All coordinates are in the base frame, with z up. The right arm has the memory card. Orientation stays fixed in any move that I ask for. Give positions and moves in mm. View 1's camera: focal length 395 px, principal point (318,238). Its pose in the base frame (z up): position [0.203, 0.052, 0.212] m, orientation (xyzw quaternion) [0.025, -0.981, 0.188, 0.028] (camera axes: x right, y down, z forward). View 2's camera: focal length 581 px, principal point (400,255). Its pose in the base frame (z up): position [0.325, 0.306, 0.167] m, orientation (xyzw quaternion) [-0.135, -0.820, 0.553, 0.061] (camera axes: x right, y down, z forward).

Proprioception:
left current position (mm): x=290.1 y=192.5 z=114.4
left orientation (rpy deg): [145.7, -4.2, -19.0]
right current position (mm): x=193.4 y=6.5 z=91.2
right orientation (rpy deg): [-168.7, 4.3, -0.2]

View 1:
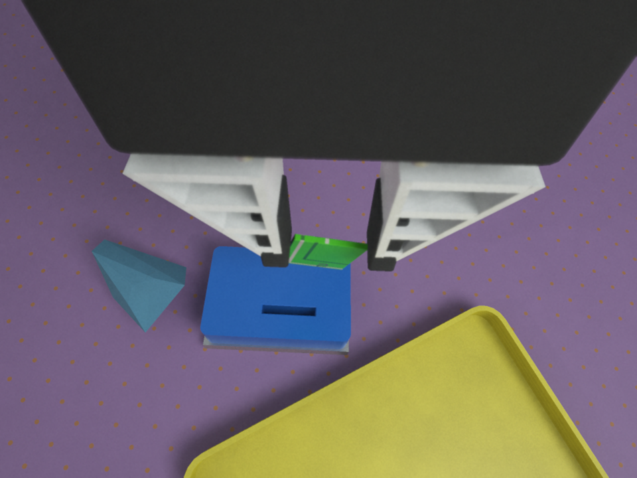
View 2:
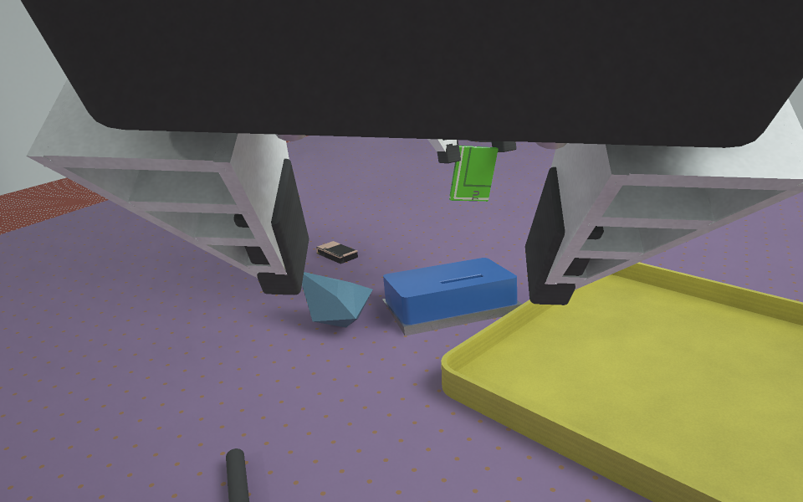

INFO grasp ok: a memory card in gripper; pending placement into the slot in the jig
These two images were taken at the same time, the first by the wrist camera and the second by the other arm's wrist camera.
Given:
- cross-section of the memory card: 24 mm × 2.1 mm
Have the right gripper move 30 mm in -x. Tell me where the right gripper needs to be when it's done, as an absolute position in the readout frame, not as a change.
x=163.4 y=6.5 z=91.2
